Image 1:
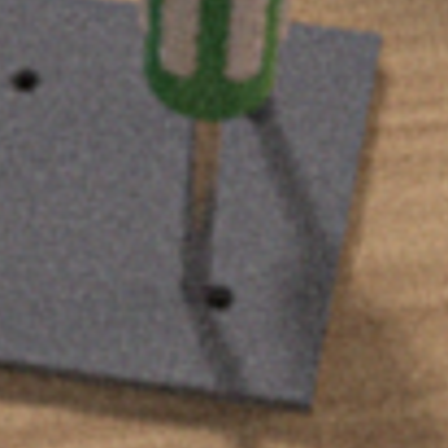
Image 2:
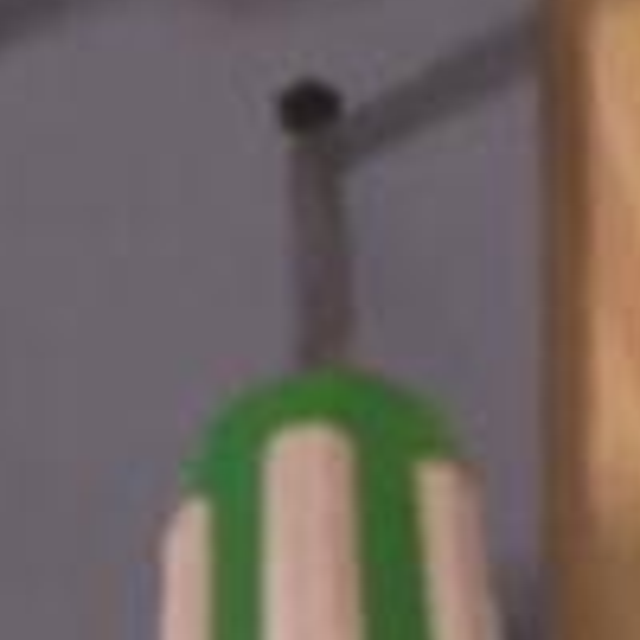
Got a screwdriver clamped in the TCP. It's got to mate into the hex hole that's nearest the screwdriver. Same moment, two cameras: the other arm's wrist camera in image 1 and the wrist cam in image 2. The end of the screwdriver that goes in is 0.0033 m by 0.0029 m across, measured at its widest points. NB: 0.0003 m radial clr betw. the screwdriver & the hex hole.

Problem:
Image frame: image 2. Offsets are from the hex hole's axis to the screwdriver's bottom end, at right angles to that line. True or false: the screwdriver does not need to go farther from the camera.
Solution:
True
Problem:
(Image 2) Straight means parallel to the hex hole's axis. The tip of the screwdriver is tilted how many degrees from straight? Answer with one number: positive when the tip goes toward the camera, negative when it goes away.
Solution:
-4.5°
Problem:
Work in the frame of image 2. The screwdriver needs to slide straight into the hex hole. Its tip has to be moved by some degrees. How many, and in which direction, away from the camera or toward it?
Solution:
4.5 degrees, toward the camera.
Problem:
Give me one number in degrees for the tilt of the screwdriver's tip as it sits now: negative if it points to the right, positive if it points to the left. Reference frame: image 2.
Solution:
+3.1°
